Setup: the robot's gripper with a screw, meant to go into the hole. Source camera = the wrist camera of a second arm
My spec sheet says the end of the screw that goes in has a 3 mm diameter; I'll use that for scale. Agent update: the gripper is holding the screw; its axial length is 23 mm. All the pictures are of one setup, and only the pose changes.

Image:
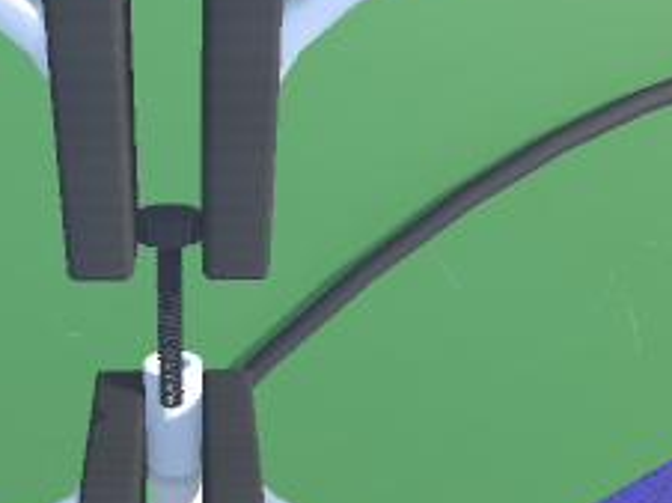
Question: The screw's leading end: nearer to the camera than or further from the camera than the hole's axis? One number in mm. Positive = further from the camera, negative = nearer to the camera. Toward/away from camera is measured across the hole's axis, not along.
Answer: -11

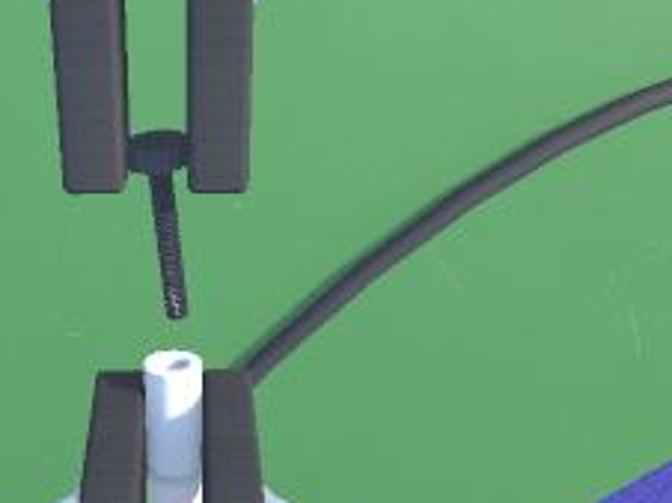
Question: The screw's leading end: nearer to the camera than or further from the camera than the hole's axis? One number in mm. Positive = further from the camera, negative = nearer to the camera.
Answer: 1

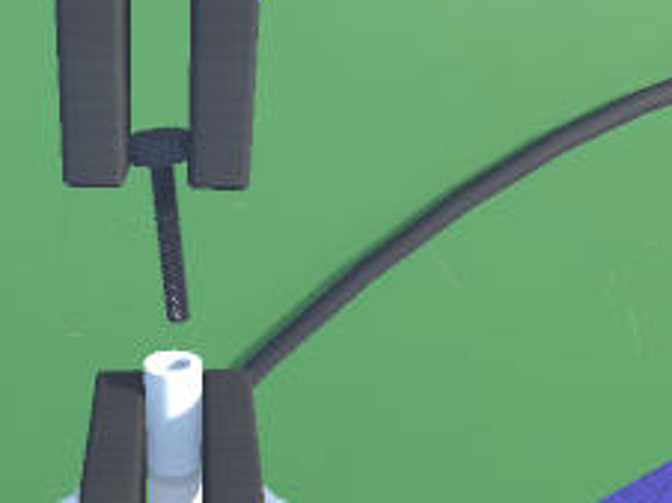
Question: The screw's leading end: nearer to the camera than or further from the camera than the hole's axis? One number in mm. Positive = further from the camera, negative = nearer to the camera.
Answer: -1

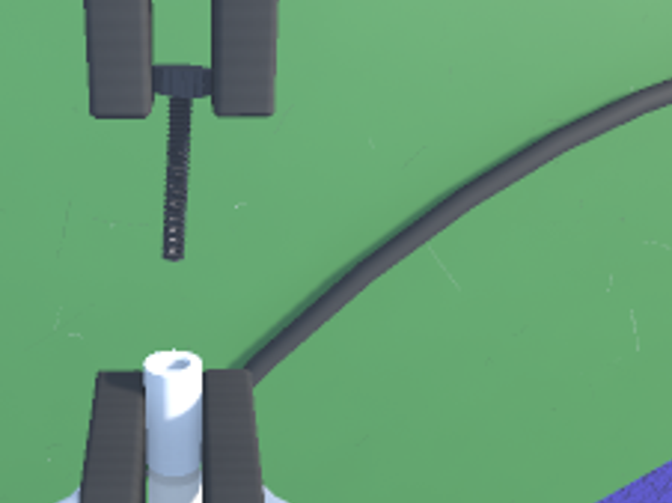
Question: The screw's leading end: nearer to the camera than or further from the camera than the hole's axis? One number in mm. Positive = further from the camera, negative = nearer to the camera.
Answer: 4
